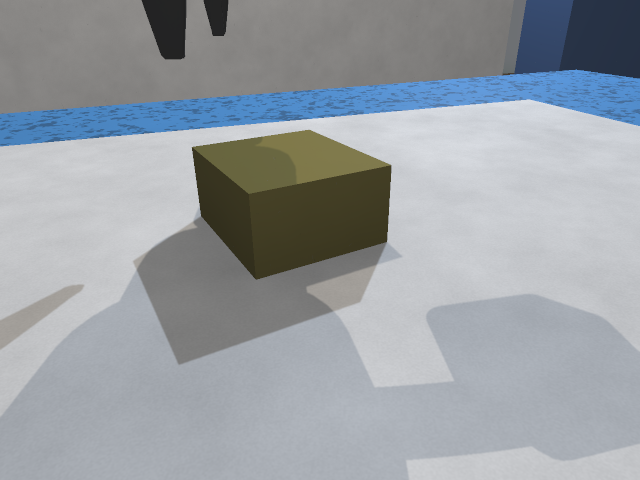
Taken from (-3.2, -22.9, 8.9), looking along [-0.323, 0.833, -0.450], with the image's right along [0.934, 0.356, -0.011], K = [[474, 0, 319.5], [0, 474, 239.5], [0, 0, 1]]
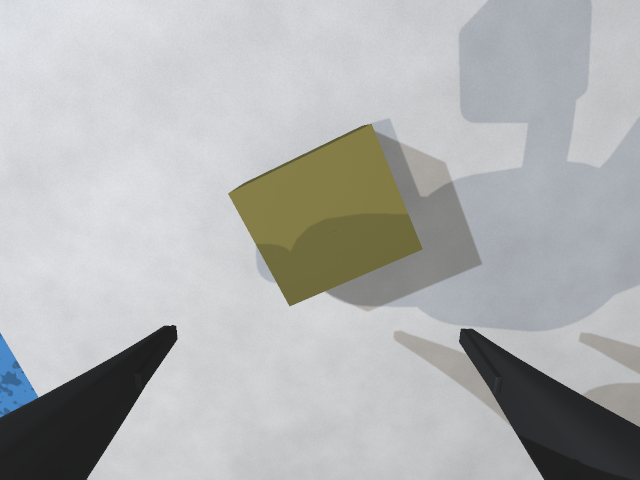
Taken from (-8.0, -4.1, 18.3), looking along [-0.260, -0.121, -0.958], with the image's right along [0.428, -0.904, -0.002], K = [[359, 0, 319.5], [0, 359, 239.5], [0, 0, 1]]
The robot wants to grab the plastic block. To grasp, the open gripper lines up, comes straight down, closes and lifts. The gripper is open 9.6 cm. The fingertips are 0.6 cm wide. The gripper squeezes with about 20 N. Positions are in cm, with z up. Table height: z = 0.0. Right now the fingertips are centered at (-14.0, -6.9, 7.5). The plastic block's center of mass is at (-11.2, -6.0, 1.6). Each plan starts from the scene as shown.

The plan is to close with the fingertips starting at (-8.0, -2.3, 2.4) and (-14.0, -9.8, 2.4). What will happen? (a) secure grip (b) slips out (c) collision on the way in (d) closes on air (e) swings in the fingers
a

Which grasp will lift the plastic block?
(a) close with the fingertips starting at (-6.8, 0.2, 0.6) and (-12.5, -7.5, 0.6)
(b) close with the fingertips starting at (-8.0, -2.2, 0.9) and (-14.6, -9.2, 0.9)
(b)

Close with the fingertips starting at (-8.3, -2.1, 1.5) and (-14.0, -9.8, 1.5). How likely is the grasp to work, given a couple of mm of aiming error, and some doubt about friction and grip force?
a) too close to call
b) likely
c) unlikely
b

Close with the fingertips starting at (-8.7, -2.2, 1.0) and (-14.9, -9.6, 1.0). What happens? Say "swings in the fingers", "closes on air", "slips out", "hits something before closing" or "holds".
holds

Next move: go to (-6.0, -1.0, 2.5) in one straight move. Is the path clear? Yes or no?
Yes

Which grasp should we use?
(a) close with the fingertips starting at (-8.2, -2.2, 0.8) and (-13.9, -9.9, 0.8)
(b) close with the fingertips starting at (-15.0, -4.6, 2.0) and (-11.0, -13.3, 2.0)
(a)

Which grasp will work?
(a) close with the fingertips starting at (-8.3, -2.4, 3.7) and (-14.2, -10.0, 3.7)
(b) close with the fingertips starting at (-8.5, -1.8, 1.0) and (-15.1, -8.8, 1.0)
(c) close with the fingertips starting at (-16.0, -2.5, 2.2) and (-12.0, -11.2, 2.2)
(b)
